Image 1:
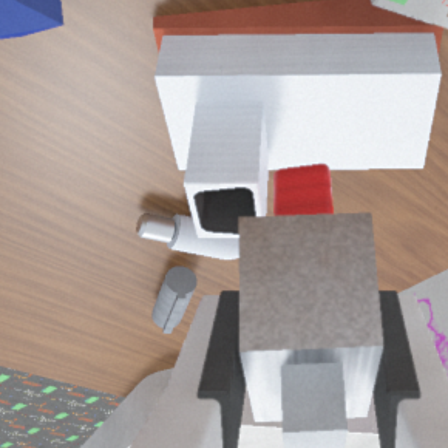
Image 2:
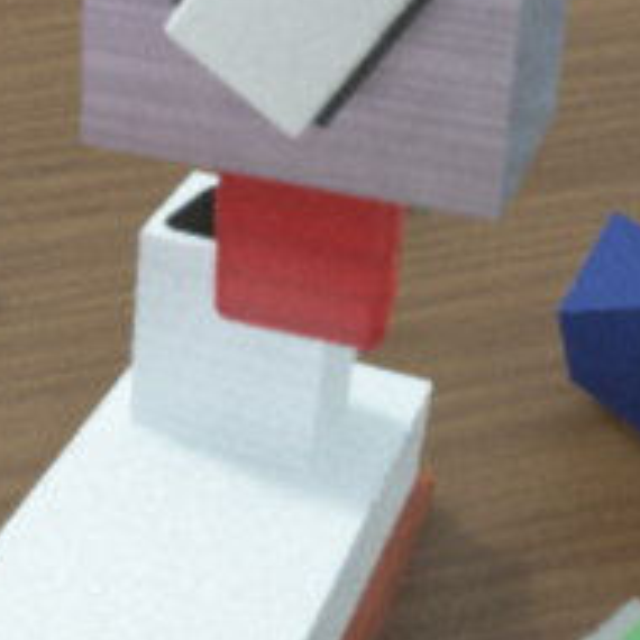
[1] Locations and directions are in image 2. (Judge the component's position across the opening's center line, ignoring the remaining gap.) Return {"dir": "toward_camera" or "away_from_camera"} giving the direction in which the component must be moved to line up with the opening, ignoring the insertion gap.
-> {"dir": "away_from_camera"}
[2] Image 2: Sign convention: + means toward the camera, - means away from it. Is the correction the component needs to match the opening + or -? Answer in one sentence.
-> The correction is -.
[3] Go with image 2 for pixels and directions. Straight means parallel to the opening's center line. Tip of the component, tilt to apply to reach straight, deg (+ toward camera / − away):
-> 2°
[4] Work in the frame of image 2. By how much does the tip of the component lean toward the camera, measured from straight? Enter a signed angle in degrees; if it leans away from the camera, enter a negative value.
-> -2°
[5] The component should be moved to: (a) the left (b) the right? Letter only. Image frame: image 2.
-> a
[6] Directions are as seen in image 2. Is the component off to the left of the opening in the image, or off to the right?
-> It's off to the right.
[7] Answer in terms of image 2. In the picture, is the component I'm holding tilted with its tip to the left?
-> No
